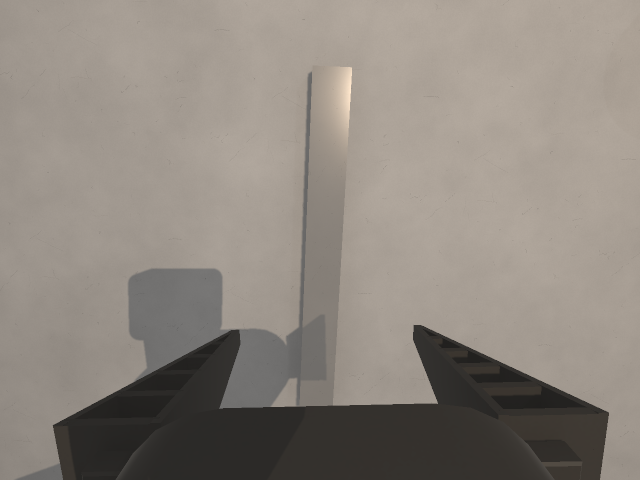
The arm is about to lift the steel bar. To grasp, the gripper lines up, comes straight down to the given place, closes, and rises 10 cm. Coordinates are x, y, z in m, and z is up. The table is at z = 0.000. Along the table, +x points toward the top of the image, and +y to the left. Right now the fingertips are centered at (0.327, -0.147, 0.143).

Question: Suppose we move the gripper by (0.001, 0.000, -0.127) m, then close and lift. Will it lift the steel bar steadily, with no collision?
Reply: No.

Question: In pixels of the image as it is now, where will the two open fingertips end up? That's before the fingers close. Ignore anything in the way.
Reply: (278, 255) and (369, 253)

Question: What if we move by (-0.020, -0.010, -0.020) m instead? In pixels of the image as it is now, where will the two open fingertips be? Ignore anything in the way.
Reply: (274, 358) and (423, 354)

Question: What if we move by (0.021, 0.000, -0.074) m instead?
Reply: (267, 242) and (382, 239)

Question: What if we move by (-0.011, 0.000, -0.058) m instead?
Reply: (263, 306) and (385, 303)

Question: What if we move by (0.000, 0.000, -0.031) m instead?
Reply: (254, 306) and (396, 303)
